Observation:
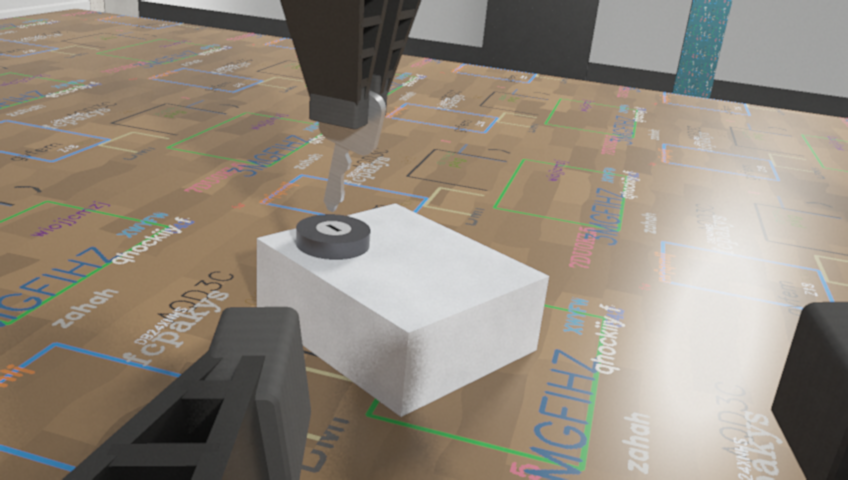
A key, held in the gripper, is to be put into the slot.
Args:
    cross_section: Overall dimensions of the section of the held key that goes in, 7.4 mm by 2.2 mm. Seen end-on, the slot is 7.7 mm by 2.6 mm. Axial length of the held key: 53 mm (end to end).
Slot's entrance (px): x=333, y=228
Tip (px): x=331, y=210
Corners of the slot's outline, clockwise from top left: x=325, y=225, x=330, y=224, x=342, y=230, x=337, y=232
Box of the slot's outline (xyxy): [325, 224, 342, 232]
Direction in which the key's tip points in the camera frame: [-0.24, 0.79, 0.56]
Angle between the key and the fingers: 14 degrees
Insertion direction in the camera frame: [-0.09, 0.91, 0.40]
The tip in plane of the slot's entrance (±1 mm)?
No
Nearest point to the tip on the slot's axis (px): x=334, y=212
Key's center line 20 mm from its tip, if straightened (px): x=333, y=161
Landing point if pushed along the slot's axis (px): x=330, y=225
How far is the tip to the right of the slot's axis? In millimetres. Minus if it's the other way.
-1.1
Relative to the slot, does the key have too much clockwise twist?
No.
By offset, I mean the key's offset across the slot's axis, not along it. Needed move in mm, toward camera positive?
2.7 mm
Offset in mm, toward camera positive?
-2.7 mm
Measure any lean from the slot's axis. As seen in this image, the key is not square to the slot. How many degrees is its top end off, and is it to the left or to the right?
8 degrees, to the right
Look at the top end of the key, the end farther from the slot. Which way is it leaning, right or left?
Right
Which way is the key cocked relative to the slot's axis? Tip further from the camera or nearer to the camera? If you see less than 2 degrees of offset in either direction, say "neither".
Further
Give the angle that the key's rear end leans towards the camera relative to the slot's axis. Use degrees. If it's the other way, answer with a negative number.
12
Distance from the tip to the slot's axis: 2.9 mm
